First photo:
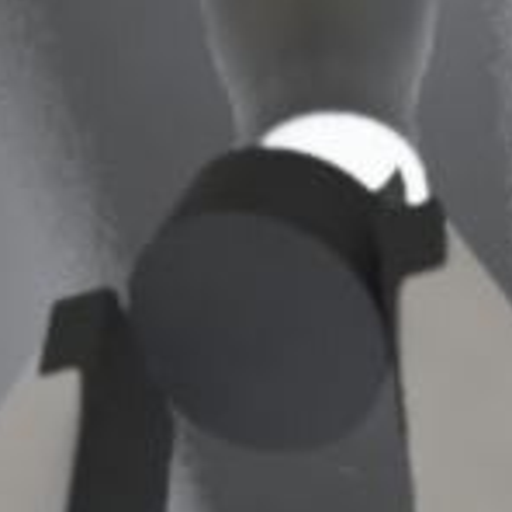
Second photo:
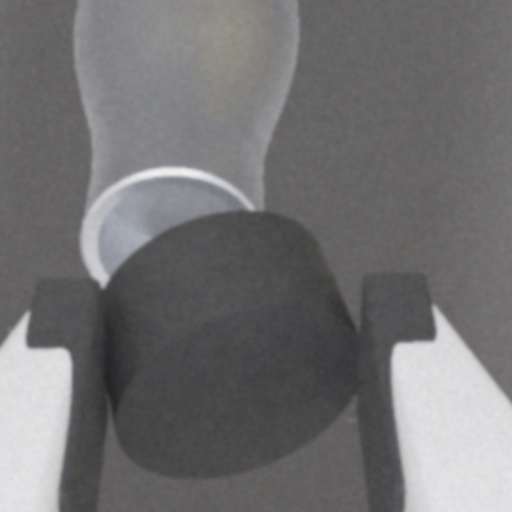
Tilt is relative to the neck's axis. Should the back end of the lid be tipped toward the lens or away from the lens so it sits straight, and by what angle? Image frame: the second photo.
Toward the lens, 8°
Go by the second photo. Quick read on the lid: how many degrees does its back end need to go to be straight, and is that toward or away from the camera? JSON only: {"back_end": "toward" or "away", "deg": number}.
{"back_end": "toward", "deg": 8}
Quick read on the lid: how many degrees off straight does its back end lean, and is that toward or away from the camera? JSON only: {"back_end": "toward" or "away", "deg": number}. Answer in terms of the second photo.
{"back_end": "away", "deg": 8}
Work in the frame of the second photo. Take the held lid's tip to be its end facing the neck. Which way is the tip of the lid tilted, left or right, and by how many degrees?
Left, 15 degrees
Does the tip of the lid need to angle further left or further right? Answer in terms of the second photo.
Further right
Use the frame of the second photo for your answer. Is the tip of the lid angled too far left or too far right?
Too far left
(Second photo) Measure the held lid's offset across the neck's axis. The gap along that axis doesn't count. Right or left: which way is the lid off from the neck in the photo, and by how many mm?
Right, 5 mm
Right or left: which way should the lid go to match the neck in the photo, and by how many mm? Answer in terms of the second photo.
Left, 5 mm
